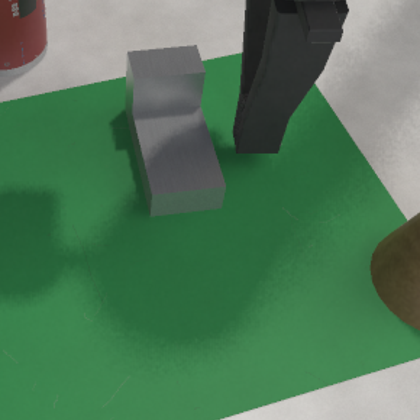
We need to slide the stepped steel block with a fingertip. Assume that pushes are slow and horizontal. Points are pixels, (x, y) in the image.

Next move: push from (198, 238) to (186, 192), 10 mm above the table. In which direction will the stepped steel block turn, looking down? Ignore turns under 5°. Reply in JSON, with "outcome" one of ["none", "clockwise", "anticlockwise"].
{"outcome": "none"}
